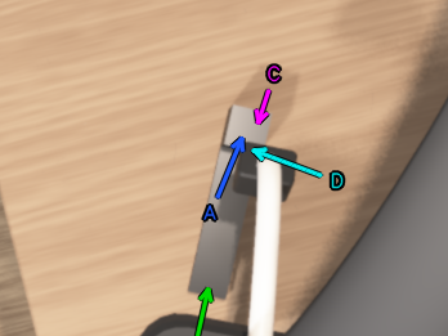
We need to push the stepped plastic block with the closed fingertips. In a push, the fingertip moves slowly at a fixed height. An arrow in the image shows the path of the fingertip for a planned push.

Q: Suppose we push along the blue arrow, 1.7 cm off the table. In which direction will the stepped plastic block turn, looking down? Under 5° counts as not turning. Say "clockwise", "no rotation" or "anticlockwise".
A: no rotation
